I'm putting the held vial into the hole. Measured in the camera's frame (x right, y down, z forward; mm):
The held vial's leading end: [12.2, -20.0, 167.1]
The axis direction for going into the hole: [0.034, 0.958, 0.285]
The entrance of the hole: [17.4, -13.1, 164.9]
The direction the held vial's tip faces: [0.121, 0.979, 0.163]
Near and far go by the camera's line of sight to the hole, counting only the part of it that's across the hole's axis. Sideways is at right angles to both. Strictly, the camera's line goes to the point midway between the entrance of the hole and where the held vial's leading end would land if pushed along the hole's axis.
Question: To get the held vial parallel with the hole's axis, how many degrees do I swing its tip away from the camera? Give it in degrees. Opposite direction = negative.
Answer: 7
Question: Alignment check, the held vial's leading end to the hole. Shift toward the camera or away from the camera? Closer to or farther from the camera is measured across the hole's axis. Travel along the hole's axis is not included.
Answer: Toward
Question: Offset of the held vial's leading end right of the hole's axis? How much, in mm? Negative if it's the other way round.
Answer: -5.3
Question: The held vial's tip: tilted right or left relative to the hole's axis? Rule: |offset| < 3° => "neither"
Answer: Right
